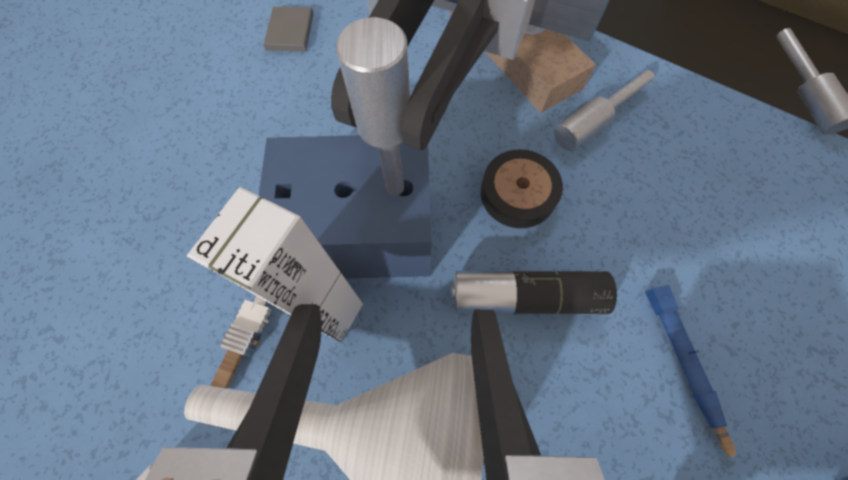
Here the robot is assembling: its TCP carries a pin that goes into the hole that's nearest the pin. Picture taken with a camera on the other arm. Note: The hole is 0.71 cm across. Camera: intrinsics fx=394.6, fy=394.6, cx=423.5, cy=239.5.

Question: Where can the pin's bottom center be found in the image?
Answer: (395, 187)

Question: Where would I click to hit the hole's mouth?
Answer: (404, 188)

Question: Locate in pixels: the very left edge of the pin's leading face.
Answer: (386, 188)

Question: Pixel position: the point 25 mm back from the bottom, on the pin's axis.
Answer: (388, 148)

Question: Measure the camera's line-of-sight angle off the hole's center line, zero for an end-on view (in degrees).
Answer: 29

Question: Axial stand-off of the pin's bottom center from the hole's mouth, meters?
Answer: 0.0043 m

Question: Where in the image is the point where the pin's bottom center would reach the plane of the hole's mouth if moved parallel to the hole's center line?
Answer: (395, 193)

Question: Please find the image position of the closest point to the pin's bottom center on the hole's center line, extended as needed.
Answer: (403, 182)

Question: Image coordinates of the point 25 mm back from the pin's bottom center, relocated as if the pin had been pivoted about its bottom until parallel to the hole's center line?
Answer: (388, 147)

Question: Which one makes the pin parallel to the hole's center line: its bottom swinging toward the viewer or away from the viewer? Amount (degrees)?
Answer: 1° toward

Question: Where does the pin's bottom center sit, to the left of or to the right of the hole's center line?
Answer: left

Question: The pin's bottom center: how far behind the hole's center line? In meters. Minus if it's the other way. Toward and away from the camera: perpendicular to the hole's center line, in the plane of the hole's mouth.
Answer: -0.0017

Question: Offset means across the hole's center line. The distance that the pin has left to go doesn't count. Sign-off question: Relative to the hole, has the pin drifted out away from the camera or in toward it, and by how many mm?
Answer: In toward the camera, 1.7 mm

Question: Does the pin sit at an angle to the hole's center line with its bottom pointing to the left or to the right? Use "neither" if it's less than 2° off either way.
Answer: neither

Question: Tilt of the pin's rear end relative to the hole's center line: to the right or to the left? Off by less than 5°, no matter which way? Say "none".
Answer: none
